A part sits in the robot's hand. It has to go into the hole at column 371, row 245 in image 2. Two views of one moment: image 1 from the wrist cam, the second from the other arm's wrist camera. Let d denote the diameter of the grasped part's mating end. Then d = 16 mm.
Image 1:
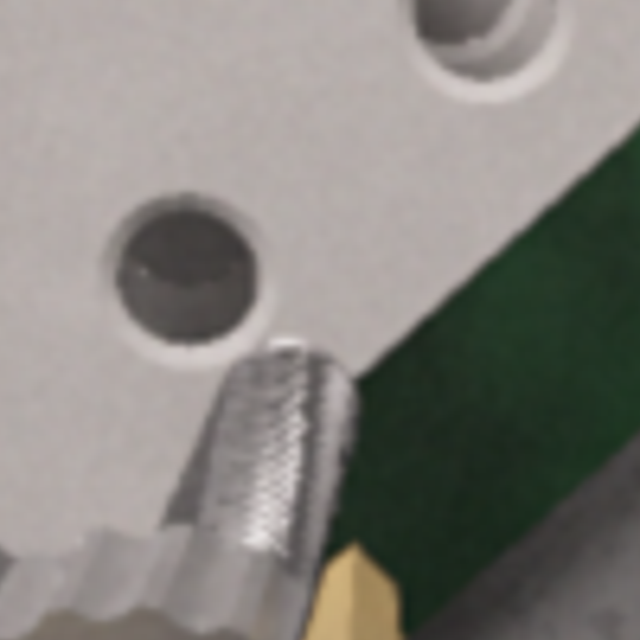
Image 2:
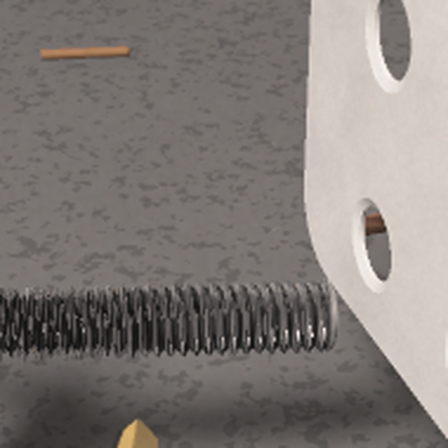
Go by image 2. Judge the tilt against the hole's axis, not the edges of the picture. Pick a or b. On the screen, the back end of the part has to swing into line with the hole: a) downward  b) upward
a
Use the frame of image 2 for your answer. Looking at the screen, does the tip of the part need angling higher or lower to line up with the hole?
Higher
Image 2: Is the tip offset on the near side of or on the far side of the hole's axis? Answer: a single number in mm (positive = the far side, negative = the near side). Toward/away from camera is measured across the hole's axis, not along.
9.4
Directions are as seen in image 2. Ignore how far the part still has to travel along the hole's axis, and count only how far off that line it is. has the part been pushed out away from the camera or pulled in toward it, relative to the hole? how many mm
pushed out away from the camera, 9.4 mm
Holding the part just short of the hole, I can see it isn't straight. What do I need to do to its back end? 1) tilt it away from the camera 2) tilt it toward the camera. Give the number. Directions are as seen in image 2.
2
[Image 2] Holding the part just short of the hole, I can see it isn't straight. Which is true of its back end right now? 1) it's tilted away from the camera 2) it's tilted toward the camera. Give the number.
1
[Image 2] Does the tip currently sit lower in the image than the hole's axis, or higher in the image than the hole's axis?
lower
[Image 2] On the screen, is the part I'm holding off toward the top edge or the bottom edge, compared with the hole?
bottom
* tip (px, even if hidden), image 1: (290, 404)
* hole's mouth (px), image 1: (189, 282)
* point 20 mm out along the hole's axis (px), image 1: (192, 324)
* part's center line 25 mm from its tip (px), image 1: (261, 485)
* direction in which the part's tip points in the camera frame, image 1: [0.00, -0.41, 0.91]
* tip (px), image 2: (329, 316)
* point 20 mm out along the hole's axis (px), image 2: (282, 261)
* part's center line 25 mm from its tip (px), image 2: (215, 319)
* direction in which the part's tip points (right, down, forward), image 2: [0.97, -0.04, 0.23]
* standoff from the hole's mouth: 8.6 mm
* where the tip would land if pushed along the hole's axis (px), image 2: (365, 309)
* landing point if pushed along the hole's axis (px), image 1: (286, 383)
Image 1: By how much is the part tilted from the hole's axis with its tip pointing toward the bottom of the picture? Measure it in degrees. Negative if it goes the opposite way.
-3
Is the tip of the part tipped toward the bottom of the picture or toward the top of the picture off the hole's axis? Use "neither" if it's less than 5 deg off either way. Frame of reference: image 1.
neither
